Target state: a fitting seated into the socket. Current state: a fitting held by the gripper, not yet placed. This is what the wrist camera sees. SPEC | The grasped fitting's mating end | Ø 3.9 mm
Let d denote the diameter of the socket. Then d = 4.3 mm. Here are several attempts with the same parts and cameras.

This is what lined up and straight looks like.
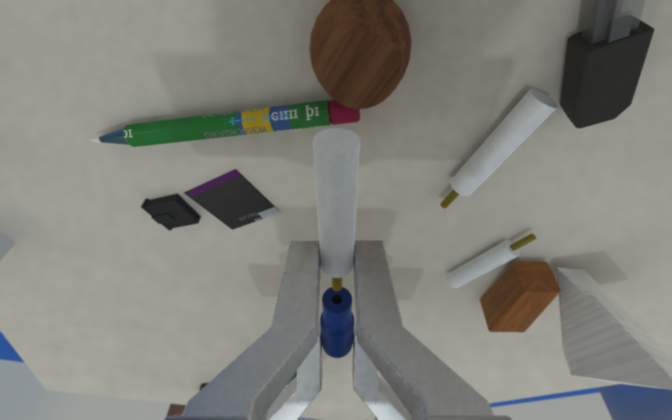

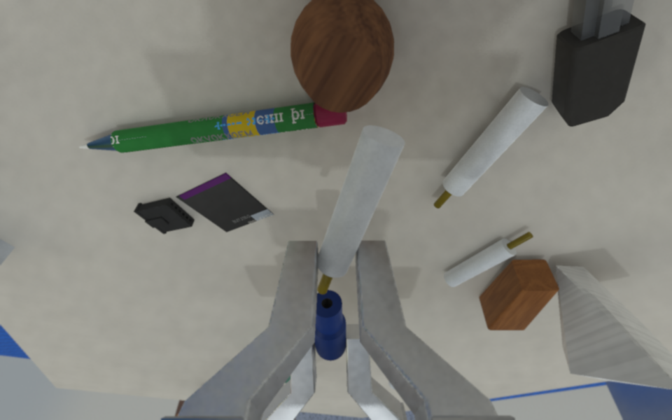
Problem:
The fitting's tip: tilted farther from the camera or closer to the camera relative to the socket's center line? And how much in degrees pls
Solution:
Closer, 5.3 deg
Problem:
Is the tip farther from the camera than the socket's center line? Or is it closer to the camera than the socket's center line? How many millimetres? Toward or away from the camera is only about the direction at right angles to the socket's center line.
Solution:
0 mm
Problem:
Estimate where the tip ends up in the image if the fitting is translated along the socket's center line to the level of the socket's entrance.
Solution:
x=323, y=304

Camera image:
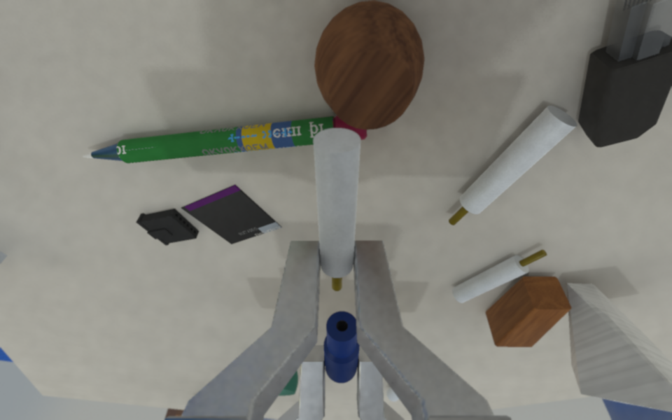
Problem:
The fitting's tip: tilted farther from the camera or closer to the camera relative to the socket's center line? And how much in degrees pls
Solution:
0.0 deg
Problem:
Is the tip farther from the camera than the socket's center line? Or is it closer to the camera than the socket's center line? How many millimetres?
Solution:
Farther, 11 mm
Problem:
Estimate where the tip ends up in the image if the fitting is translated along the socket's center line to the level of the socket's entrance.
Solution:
x=336, y=300

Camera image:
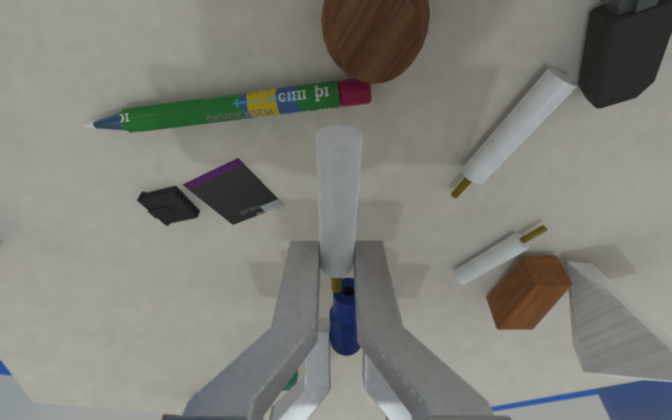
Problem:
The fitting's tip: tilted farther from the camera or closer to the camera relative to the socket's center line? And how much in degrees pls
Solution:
Closer, 1.6 deg
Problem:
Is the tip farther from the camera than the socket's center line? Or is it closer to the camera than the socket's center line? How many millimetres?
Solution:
Farther, 1 mm
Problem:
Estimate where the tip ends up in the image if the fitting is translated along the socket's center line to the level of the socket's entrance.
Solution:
x=336, y=289
